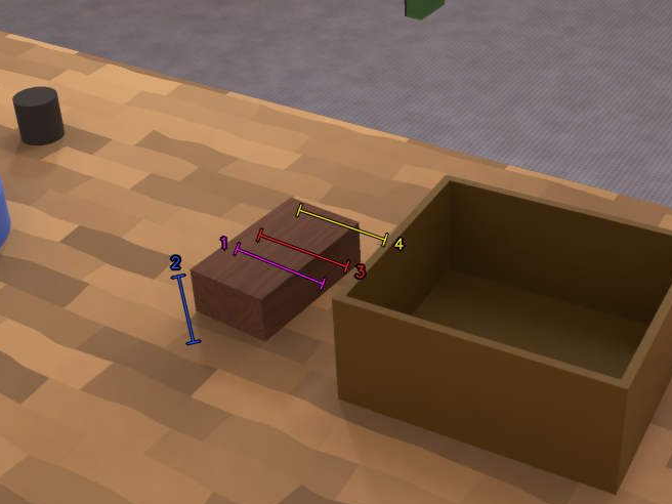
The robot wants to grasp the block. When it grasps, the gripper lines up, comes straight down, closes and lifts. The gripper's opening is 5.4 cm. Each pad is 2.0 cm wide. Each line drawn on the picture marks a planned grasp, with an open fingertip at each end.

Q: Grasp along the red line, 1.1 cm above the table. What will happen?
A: It's held firmly, and lifts cleanly.
